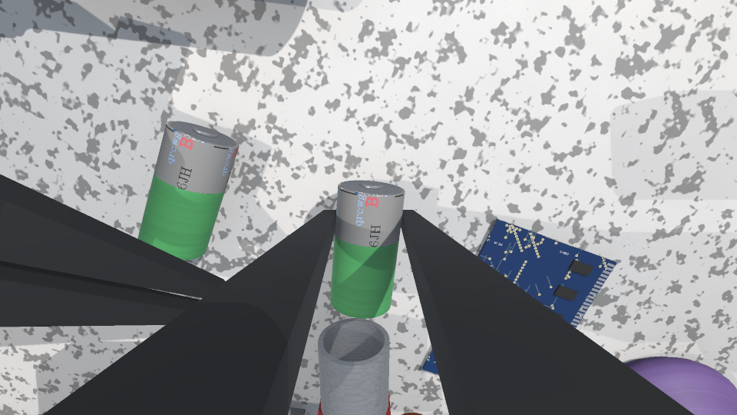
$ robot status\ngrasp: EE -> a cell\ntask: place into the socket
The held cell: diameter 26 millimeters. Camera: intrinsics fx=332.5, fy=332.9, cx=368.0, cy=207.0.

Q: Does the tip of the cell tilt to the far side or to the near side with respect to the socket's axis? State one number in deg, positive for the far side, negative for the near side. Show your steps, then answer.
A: If it were straight, the cell would be seen about 58° from end-on
It's seen about 59° from end-on
Its back end leans 59 - 58 = 1° to the far side, so its tip points to the near side
Final answer: -1
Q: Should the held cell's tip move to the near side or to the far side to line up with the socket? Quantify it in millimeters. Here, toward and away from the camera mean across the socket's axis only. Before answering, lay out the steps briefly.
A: Tip at [360, 301], socket at [353, 339]
Gap along the axis ≈ 16.1 mm
Pushed straight in, it lands at [360, 333]
Its miss has a component of 5.8 px to the far side
Scale that way ≈ 1.5 px/mm
Offset = 5.8 / 1.5 = 3.9 mm
Final answer: Near side, 3.9 mm
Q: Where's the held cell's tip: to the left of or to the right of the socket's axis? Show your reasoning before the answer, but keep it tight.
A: Tip at [360, 301], socket at [353, 339]
Gap along the axis ≈ 16.1 mm
Pushed straight in, it lands at [360, 333]
Its miss has a component of 7.0 px right
Scale that way ≈ 2.3 px/mm
Offset = 7.0 / 2.3 = 3.0 mm
Final answer: Right
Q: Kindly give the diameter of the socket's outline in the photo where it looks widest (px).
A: 62 px
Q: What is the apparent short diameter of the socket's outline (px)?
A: 41 px
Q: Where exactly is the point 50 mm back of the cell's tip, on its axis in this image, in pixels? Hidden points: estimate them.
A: [371, 186]
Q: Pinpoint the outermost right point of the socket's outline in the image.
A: [384, 338]
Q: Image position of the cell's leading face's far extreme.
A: [360, 285]
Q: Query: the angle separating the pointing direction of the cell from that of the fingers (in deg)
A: 90°
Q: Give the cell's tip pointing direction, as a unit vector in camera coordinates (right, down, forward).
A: [-0.09, 0.96, 0.27]
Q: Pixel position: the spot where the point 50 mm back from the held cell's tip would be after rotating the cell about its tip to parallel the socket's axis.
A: [359, 186]
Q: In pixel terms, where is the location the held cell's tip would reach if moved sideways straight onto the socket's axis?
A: [353, 306]
